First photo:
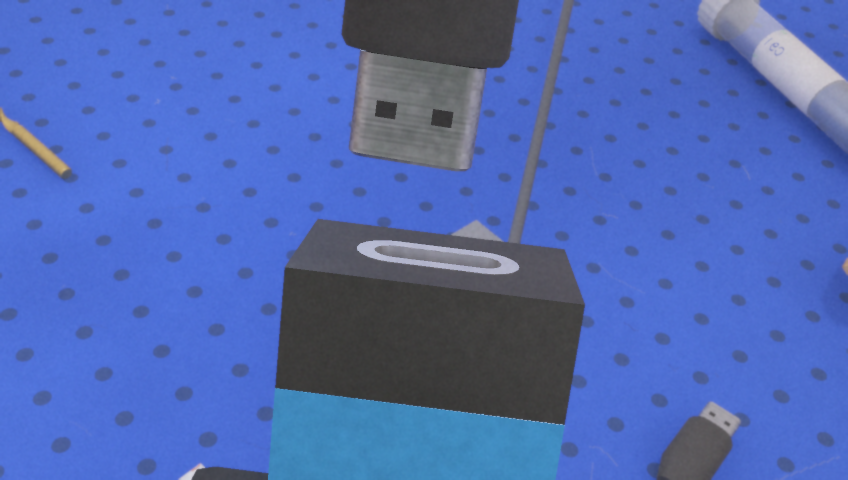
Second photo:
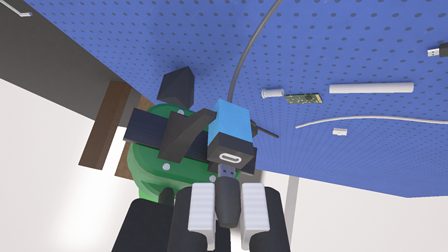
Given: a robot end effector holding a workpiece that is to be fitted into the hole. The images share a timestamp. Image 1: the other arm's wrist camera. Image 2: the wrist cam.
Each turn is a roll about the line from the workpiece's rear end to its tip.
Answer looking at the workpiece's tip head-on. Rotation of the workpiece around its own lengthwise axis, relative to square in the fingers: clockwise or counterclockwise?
counterclockwise
